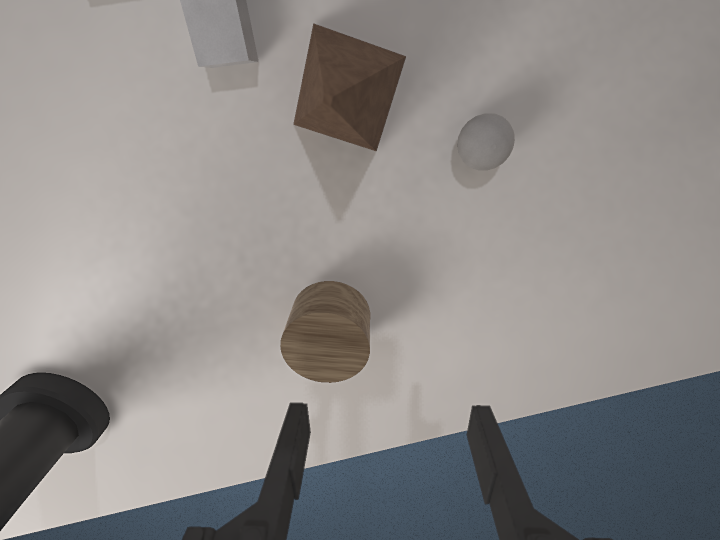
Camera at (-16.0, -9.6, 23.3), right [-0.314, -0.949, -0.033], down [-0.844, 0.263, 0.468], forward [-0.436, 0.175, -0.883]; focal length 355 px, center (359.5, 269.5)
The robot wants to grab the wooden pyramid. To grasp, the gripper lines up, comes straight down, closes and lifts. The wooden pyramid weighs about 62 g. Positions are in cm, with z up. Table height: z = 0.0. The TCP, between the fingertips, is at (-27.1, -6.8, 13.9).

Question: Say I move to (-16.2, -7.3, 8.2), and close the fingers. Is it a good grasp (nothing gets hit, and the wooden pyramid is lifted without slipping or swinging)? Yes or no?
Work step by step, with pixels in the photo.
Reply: Open fingertips: (239, 110) and (395, 108)
Their height above the table: 8.2 cm
Way in: clear.
The fingers overlap it by 1.9 cm from their tips.
Width at the pads: 1.5 cm
Once gripped, the pads press on it about 15° from head-on.
Weight: about 62 g
Center of mass: (343, 93), 0.1 cm horizontally from the middle of where it's gripped
The pads can hold that.
Answer: Yes

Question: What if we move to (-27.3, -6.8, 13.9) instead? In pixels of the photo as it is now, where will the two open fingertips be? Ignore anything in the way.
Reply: (311, 422) and (469, 424)

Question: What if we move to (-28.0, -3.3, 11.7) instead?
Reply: (256, 405) and (385, 407)

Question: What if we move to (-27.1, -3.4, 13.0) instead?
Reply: (239, 414) and (382, 416)

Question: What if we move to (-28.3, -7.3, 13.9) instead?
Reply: (333, 435) and (487, 438)
